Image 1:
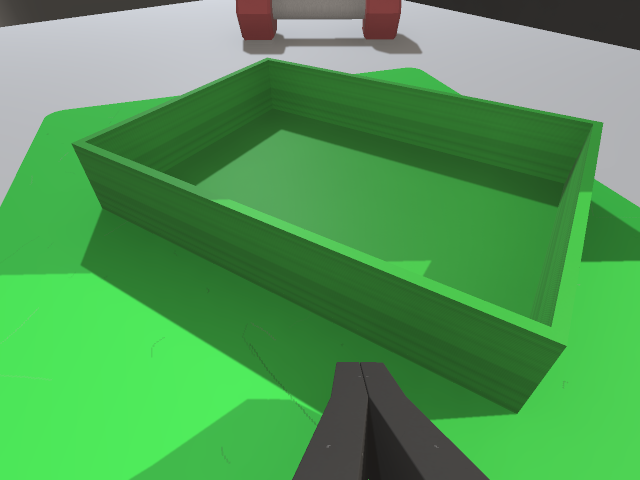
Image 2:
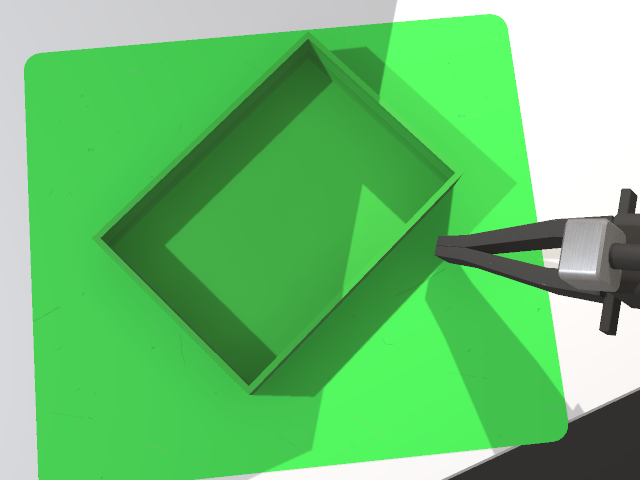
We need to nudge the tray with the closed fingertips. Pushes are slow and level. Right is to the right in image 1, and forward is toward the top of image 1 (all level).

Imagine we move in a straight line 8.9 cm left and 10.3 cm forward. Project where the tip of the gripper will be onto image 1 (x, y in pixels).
[161, 194]

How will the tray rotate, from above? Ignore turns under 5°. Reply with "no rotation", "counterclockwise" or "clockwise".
clockwise

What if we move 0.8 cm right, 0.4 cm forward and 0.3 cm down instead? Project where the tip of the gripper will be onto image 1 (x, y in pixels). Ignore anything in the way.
[384, 387]

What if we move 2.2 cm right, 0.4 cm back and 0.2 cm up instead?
[439, 407]

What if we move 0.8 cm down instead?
[358, 410]
